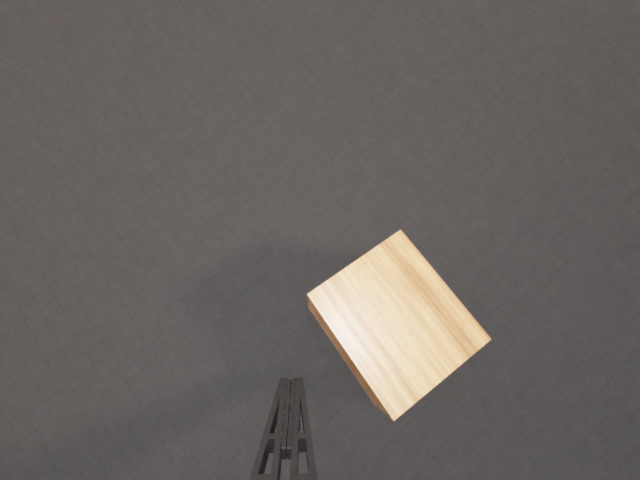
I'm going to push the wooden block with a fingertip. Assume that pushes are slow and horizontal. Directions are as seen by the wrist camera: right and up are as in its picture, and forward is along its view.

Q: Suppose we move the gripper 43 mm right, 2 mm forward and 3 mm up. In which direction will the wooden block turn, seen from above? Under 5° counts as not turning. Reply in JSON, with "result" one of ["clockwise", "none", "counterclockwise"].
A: {"result": "counterclockwise"}
